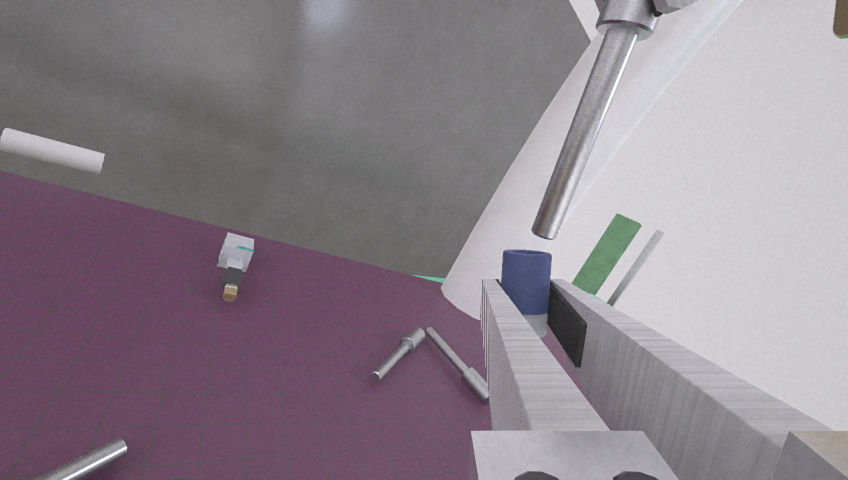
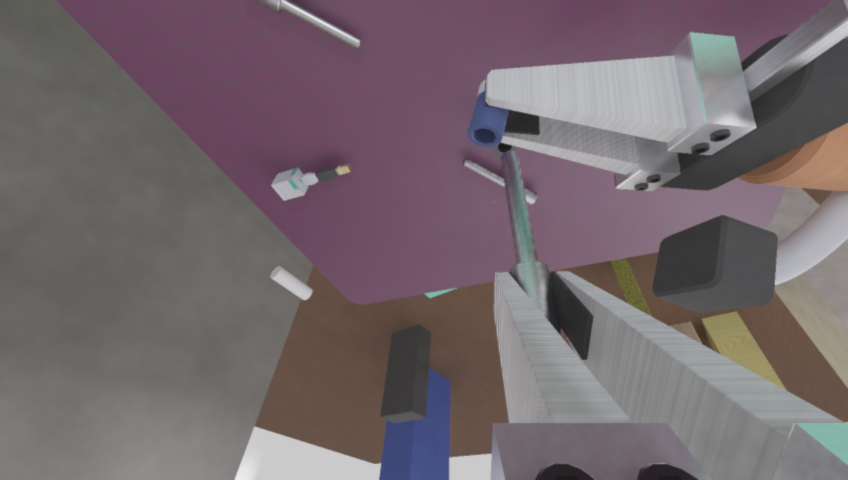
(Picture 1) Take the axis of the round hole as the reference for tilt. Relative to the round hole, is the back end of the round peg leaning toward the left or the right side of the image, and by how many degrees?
Toward the right side, 16 degrees
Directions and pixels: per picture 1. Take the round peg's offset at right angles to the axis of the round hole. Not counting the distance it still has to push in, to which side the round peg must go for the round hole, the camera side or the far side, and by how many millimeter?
To the far side, 10.0 mm.
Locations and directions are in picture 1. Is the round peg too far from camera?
No
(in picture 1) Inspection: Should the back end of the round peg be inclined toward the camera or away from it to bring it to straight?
The back end should be inclined 10° away from the camera.
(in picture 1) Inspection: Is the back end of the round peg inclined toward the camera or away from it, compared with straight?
The back end is inclined 10° toward the camera.
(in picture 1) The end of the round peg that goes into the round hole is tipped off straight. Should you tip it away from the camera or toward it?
toward
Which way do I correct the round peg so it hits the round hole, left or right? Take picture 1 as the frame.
left
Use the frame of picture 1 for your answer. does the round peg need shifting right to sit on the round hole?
no
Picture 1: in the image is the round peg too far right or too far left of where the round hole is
too far right
